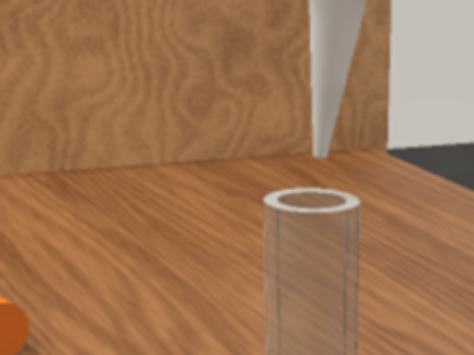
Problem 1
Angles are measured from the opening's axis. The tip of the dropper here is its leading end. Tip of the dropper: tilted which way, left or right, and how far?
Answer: 6° to the left
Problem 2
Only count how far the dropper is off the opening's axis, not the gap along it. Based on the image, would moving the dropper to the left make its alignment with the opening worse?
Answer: No
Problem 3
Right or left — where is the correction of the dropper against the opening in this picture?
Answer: Left
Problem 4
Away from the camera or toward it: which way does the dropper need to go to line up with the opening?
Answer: toward
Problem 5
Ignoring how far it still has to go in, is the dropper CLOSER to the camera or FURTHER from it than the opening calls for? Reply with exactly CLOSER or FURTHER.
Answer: FURTHER
